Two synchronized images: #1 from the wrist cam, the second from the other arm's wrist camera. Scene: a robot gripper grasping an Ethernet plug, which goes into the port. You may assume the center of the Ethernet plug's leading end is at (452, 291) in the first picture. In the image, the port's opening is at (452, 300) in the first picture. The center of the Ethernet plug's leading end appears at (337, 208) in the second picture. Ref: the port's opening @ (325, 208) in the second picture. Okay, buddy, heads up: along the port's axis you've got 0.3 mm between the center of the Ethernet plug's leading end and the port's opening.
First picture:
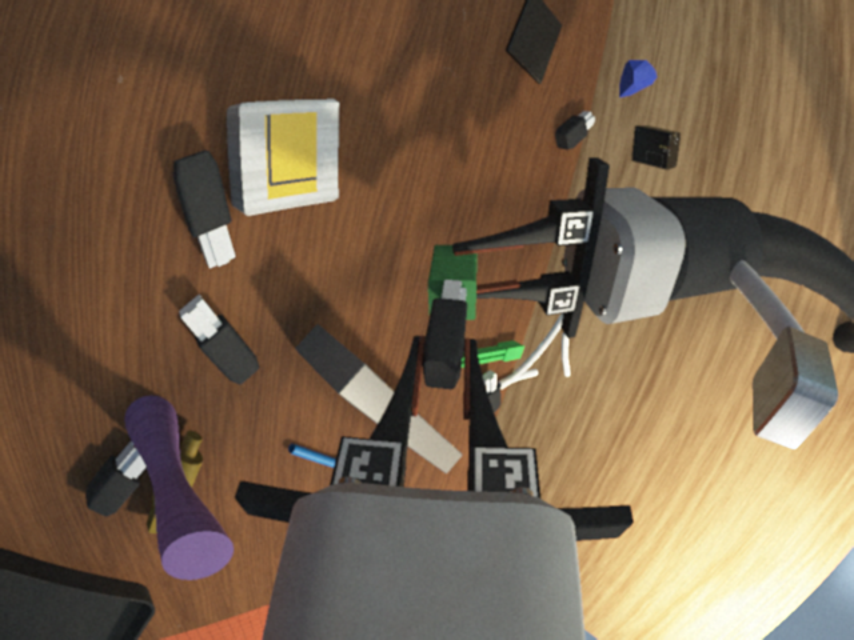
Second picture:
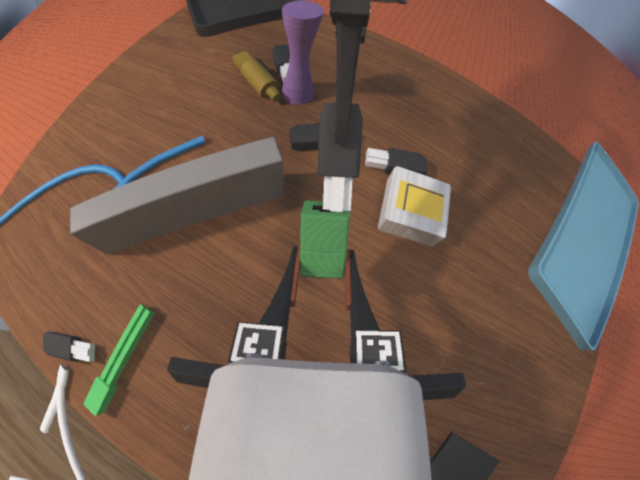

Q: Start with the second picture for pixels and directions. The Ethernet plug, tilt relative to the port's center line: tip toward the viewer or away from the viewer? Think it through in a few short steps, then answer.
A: If it were straight, the Ethernet plug would be seen about 72° from end-on
It's seen about 74° from end-on
Its back end leans 74 - 72 = 2° away from the viewer, so its tip points toward the viewer
Answer: toward
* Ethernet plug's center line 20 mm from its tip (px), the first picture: (447, 324)
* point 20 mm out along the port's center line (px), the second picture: (328, 162)
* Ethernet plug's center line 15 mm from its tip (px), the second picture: (338, 174)
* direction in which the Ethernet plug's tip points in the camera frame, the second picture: [-0.04, 0.92, 0.39]
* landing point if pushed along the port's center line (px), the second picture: (337, 208)
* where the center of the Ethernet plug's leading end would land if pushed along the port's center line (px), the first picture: (452, 291)
